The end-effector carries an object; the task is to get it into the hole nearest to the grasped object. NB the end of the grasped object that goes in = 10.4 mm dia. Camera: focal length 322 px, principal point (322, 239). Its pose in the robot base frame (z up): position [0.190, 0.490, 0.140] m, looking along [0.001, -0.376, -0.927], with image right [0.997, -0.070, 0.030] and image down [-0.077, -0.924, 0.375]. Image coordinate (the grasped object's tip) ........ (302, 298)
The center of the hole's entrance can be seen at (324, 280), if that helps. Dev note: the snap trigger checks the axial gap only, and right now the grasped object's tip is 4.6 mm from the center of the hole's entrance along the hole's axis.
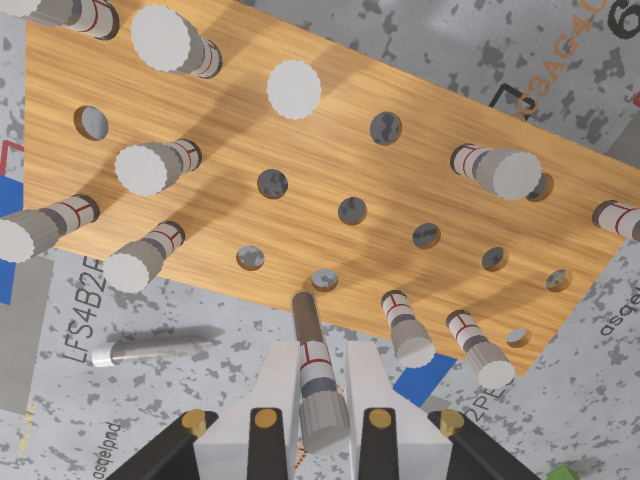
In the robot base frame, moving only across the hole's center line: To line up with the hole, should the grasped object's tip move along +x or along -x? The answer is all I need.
+x

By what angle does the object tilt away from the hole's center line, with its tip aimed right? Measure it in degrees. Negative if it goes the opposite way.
-8.3

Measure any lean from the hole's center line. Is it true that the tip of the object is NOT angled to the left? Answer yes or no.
no

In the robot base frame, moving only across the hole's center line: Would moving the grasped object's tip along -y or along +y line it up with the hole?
+y

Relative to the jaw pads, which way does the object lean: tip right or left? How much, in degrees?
left, 10.0°

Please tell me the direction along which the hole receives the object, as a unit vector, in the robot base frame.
[0.00, 0.00, -1.00]

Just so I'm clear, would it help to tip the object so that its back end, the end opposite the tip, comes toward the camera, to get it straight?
Yes

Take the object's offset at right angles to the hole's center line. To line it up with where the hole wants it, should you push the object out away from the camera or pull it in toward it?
Pull in

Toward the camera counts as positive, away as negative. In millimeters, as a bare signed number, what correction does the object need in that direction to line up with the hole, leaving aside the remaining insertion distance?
5.5

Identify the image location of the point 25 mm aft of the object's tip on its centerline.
(311, 346)

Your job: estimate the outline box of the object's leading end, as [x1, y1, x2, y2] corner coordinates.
[290, 289, 313, 307]

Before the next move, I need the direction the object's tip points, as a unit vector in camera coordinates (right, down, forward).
[-0.17, -0.49, 0.86]

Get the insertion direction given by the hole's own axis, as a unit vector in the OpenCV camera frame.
[-0.03, -0.37, 0.93]

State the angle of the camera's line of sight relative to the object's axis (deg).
40.2°

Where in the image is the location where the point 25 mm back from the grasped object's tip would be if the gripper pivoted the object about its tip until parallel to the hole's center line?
(300, 339)

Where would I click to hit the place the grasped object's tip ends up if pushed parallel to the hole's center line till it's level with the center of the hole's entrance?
(302, 292)
